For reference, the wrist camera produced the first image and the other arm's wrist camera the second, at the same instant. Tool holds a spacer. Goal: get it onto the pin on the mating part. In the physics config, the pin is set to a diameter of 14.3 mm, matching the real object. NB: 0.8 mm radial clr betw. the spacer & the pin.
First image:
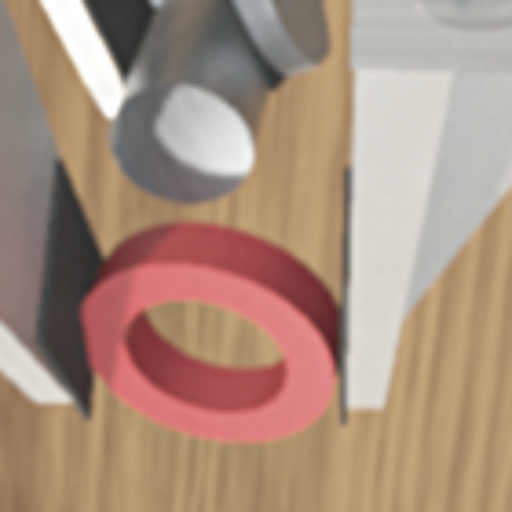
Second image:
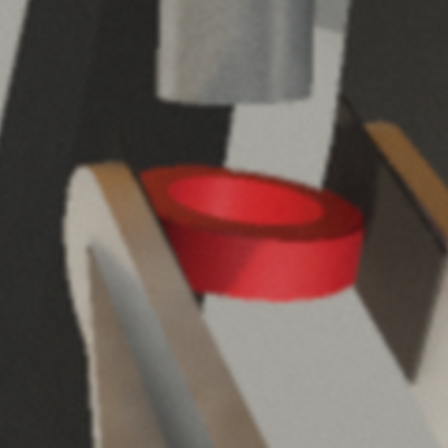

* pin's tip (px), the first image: (180,146)
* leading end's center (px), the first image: (222,313)
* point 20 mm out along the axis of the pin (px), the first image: (136,273)
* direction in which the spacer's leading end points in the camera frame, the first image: [0.17, -0.68, 0.71]
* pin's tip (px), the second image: (235,94)
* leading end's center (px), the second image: (245,199)
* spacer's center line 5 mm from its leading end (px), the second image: (237,248)
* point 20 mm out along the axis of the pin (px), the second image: (228,313)
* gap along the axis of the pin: 12 mm
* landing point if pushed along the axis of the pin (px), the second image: (249,78)
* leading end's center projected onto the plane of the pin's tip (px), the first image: (242,236)

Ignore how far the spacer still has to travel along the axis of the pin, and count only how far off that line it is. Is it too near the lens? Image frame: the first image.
No

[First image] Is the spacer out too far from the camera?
Yes

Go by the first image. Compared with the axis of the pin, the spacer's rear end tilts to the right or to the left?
left

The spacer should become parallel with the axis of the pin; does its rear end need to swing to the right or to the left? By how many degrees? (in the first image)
4° right

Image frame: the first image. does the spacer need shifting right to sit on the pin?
no

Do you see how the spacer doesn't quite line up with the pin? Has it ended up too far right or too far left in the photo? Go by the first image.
It's ended up too far right.

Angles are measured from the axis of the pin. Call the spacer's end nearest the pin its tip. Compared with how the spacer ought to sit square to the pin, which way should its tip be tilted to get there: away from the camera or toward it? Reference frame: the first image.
Away from the camera

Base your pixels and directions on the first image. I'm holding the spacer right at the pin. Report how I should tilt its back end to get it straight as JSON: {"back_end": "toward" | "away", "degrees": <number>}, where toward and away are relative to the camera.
{"back_end": "toward", "degrees": 8}

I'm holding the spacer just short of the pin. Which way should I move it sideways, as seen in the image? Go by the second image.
Left.

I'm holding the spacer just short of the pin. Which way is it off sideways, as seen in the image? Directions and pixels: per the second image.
Right.
